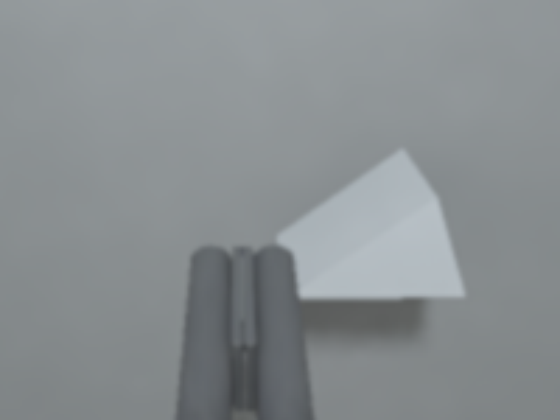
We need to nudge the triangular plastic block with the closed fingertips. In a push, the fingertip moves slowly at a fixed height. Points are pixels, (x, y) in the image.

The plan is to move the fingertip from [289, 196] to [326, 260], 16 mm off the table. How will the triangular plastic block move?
It slides, and turns counterclockwise by about 45° (seen from above).
